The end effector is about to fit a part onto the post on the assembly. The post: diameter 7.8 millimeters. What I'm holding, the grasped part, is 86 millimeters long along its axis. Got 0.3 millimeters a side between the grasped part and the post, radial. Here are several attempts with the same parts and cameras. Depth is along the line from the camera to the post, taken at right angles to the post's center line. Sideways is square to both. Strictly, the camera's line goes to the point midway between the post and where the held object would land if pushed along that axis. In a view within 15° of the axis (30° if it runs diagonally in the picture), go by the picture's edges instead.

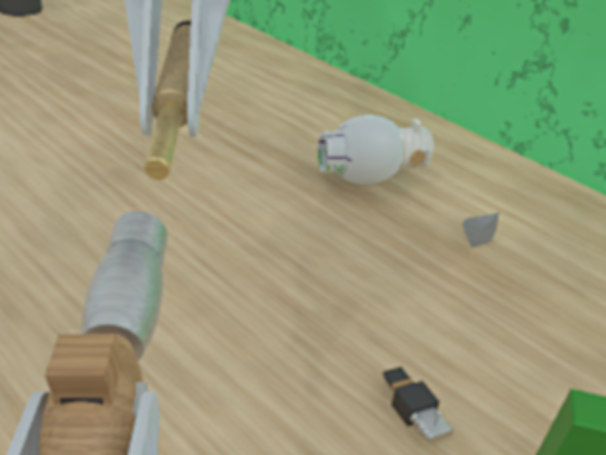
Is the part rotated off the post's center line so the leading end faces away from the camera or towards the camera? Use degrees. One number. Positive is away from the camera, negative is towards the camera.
0

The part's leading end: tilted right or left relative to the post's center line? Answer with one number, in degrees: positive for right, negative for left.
0
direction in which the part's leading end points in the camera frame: [0.01, -0.72, 0.70]

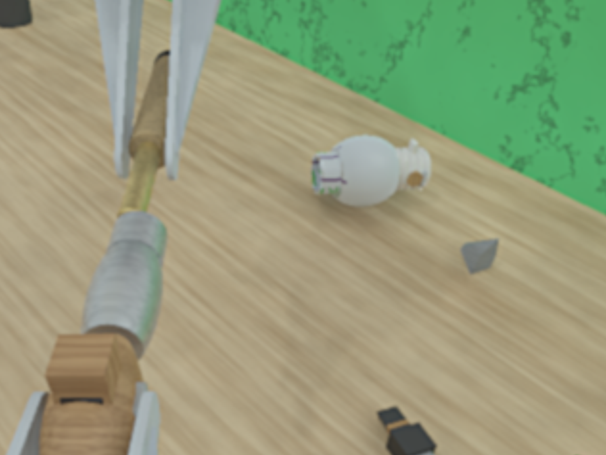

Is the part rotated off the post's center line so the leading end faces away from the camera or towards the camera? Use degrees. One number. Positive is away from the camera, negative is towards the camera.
0

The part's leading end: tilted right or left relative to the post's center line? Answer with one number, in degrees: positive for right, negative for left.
0
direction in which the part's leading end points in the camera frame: [0.01, -0.72, 0.70]

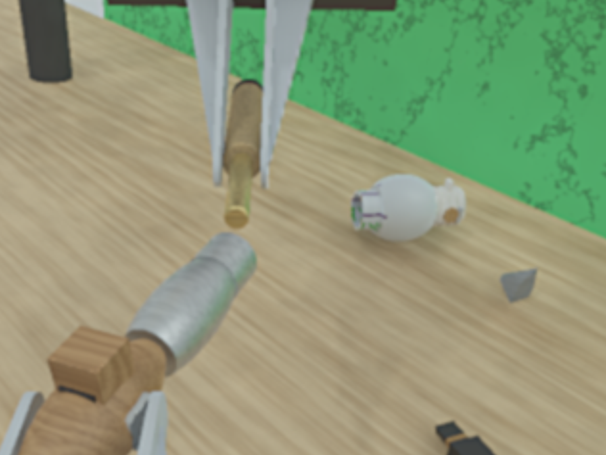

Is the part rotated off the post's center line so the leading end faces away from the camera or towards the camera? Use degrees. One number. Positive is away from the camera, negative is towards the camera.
-4

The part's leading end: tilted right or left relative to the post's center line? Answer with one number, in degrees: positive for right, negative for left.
+22
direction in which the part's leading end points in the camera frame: [0.39, -0.61, 0.69]

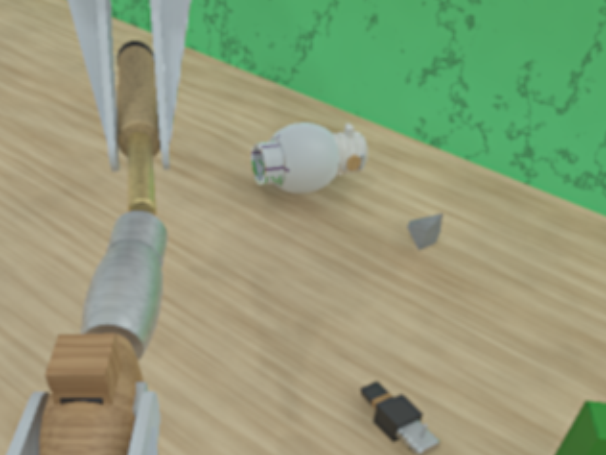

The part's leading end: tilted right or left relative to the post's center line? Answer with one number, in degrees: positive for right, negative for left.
+9
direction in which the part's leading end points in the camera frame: [0.01, -0.72, 0.70]

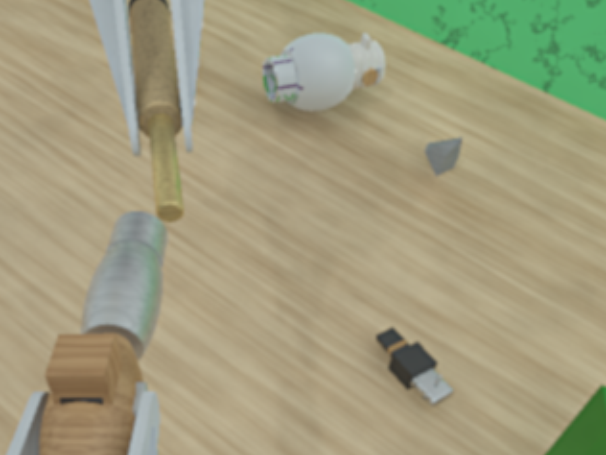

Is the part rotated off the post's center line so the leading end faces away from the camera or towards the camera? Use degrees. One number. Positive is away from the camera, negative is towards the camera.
+10

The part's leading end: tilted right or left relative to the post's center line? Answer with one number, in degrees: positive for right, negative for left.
+10
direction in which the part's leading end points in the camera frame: [0.01, -0.72, 0.70]

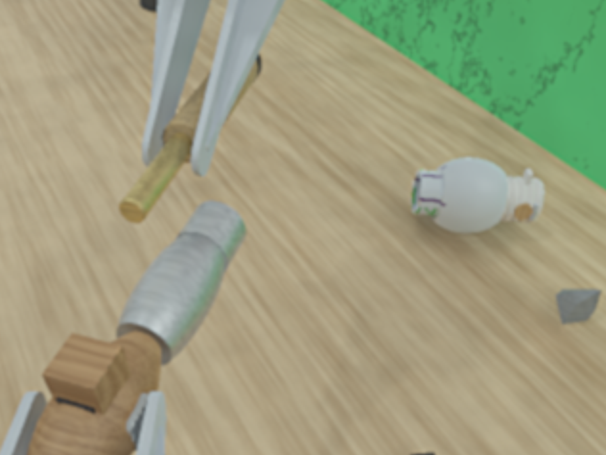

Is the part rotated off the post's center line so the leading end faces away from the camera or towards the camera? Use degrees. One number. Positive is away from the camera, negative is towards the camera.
-8

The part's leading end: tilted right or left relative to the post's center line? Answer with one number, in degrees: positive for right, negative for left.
+1
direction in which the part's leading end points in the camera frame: [0.34, -0.73, 0.58]
